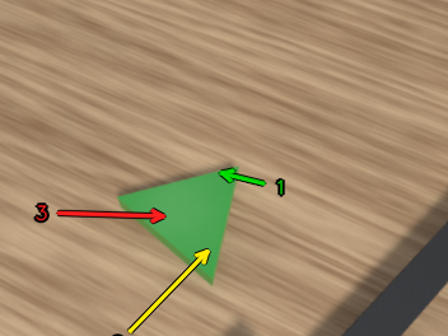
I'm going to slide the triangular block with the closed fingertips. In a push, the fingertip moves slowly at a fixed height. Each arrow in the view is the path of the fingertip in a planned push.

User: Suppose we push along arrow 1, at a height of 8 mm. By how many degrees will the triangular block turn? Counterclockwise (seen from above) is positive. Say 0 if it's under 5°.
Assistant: 22
